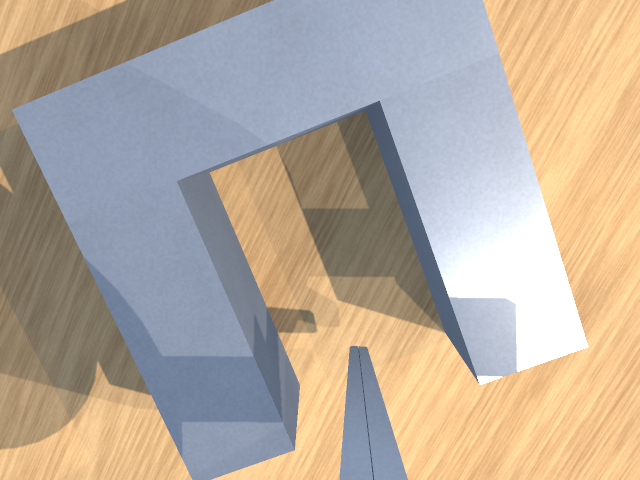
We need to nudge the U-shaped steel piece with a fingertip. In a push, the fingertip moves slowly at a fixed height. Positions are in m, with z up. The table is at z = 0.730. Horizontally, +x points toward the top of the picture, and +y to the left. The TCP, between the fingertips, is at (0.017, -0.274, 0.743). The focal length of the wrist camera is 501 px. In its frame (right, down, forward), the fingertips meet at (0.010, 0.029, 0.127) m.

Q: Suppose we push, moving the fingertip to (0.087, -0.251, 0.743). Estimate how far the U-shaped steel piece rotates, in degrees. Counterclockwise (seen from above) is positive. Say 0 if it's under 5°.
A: 0

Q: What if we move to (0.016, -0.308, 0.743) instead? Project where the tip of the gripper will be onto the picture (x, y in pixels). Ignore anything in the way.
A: (489, 359)

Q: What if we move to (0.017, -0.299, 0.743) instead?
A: (455, 354)

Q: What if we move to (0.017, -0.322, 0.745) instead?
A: (551, 358)
